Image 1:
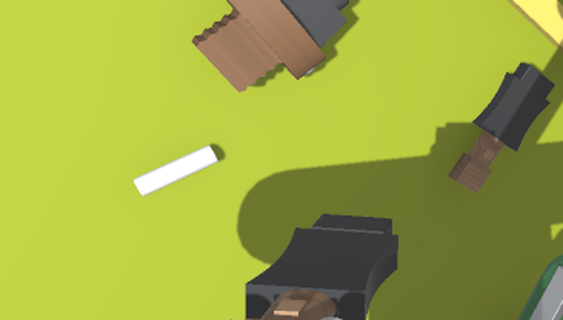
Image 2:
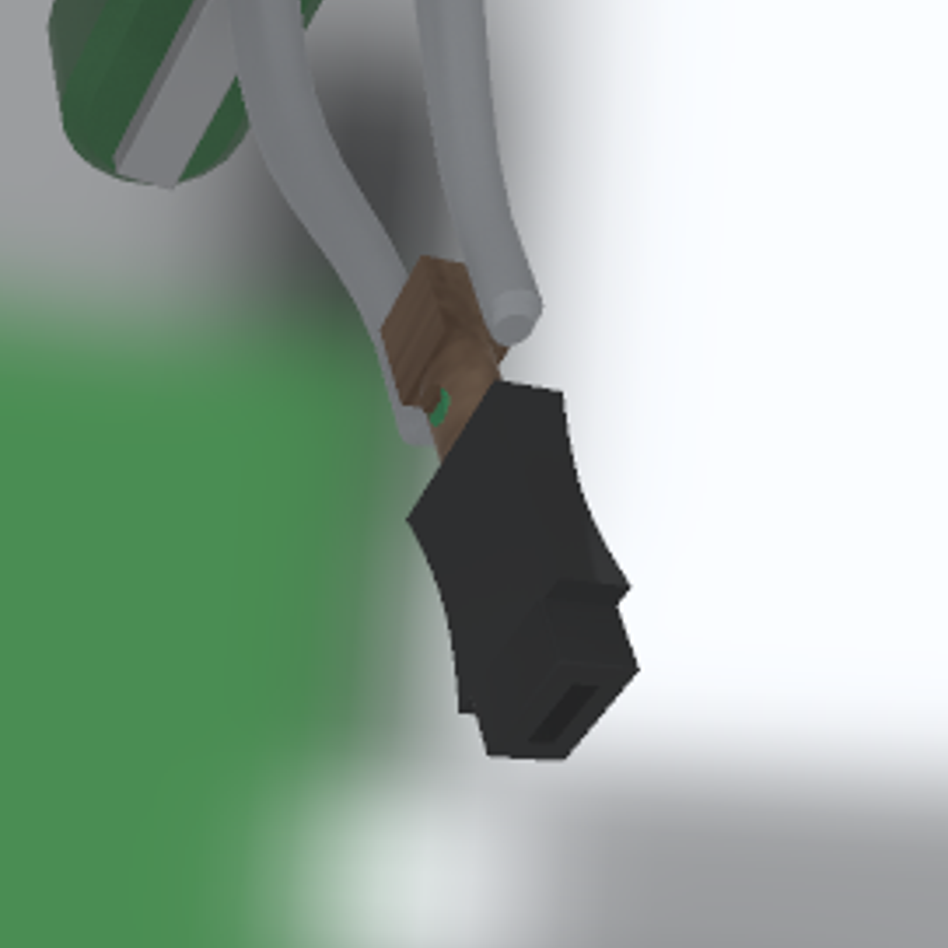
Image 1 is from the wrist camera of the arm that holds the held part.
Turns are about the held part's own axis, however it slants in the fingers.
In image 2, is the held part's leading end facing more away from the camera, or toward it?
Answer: Toward
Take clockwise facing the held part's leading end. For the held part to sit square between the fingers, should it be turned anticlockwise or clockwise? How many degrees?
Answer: Clockwise, 6°
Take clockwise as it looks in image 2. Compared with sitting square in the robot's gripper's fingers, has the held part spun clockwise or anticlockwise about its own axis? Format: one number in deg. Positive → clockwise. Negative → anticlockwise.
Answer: -6
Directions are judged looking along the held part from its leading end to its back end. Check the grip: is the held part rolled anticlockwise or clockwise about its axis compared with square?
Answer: Anticlockwise
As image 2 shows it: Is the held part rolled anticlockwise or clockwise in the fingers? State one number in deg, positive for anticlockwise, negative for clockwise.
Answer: +6
